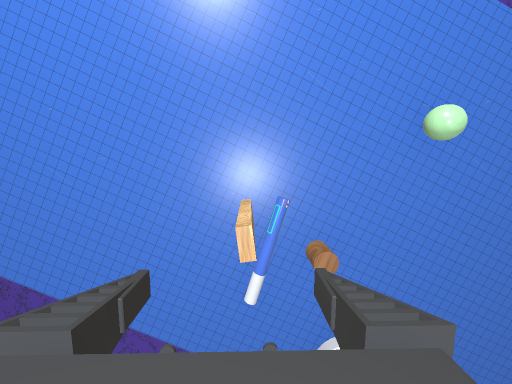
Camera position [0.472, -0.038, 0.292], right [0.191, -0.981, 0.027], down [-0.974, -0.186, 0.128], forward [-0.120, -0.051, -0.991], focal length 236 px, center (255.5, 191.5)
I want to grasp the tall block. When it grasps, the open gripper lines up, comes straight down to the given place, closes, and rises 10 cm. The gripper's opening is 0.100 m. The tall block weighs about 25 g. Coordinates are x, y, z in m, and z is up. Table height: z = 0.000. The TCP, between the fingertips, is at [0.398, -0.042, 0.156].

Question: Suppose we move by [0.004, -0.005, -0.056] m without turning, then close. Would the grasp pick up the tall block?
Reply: Yes.

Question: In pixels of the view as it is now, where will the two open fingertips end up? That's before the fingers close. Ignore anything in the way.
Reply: [185, 245] and [303, 245]

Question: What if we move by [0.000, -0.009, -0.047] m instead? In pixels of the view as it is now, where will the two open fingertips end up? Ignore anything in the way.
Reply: [185, 255] and [309, 254]

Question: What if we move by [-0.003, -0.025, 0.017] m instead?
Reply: [183, 311] and [365, 308]

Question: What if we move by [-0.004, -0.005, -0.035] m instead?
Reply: [175, 266] and [307, 265]

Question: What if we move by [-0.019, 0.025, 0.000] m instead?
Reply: [104, 305] and [268, 303]

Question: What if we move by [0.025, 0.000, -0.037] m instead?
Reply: [175, 227] and [308, 226]

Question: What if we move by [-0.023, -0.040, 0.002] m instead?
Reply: [208, 329] and [367, 326]

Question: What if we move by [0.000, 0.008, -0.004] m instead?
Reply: [140, 278] and [300, 276]
